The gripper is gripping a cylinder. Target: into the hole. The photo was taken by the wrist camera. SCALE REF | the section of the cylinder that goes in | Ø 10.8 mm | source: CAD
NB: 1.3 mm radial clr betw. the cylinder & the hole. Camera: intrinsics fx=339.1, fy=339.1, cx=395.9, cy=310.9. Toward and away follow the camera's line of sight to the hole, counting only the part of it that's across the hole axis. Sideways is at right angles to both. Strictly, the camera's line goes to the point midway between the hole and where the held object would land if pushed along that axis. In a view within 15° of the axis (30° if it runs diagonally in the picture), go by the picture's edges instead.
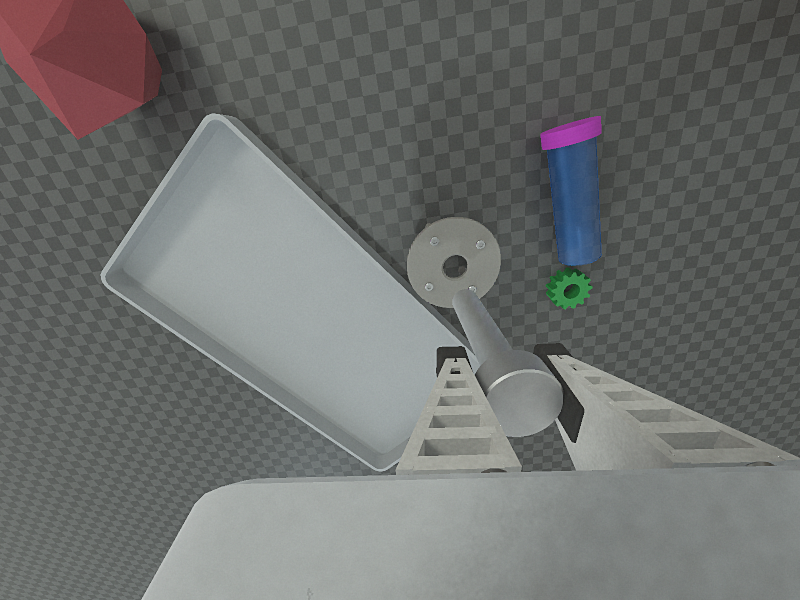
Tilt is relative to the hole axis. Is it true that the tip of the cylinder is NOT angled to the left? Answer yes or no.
no
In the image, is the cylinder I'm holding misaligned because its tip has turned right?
No
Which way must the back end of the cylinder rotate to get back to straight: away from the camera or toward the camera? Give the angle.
Away from the camera, 2°
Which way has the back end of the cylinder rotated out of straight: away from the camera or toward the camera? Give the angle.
Toward the camera, 2°
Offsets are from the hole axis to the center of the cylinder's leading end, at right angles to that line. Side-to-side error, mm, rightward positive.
-2.5 mm
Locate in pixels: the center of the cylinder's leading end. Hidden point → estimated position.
[465, 301]
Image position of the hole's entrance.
[455, 267]
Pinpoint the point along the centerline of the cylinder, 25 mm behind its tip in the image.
[479, 326]
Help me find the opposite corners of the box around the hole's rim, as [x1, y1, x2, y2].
[443, 255, 468, 279]
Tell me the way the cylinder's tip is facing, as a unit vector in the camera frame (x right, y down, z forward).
[-0.02, -0.40, 0.92]
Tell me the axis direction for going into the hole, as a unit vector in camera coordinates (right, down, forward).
[0.00, -0.44, 0.90]
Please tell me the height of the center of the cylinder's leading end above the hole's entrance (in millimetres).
42.1
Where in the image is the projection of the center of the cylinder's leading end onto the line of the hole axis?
[471, 300]
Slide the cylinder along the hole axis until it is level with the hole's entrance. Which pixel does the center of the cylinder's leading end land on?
[450, 268]
